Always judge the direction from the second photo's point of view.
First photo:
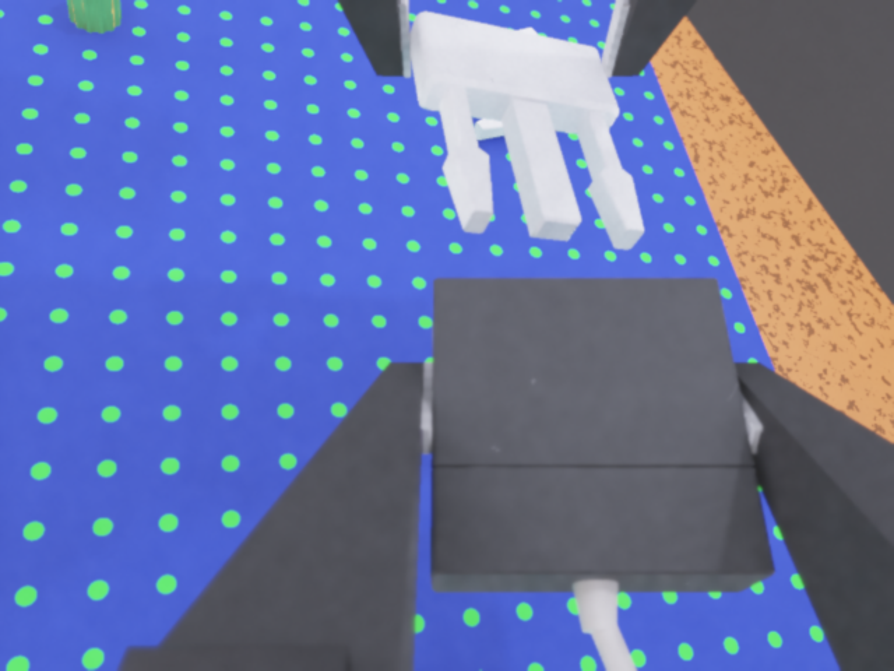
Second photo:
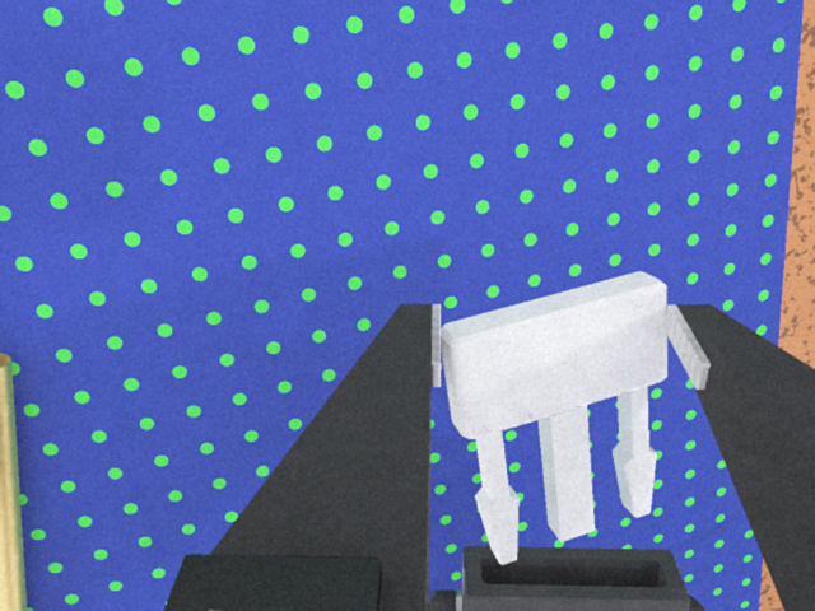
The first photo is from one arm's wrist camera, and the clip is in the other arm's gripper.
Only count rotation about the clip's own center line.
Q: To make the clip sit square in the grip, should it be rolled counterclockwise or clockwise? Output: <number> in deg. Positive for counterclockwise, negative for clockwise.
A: -19
